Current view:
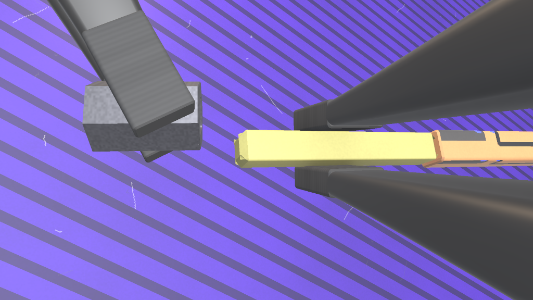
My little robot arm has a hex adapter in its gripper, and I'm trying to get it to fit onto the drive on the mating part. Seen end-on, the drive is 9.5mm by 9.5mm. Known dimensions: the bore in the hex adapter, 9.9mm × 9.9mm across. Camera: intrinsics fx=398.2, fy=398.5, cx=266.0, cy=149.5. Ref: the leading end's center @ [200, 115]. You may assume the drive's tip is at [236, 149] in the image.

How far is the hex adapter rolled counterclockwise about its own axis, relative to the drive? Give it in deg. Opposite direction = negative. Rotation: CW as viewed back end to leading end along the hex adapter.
-32
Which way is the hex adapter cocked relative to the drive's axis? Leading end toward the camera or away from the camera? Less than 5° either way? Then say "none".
Toward
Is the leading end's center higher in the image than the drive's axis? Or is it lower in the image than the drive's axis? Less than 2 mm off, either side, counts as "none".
Higher
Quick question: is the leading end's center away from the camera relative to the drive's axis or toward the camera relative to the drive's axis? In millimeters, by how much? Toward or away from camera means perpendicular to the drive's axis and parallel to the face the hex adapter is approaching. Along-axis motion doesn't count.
3 mm away
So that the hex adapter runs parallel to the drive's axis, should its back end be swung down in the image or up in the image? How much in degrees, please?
1° up
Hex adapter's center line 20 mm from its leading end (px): [131, 115]
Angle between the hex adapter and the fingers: 62°
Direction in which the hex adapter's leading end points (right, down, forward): [0.99, -0.01, 0.10]
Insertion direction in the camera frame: [0.95, 0.00, 0.32]
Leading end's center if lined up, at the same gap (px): [202, 149]
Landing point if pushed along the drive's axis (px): [234, 116]
